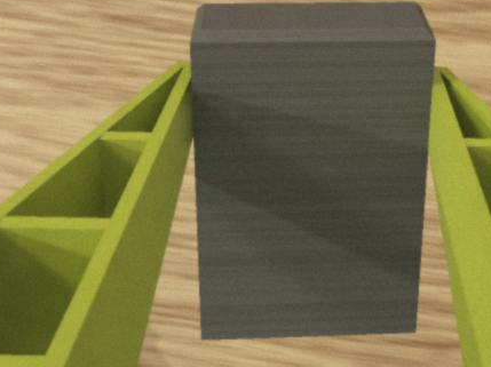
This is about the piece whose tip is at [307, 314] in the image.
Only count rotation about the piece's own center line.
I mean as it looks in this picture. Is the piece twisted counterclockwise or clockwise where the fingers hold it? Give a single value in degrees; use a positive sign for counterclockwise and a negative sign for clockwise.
4.0
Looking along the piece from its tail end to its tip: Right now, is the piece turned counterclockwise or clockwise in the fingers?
counterclockwise
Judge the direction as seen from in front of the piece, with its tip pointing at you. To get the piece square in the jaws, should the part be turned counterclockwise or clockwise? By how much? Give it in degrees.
4.0° counterclockwise
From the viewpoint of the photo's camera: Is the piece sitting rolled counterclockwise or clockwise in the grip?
counterclockwise
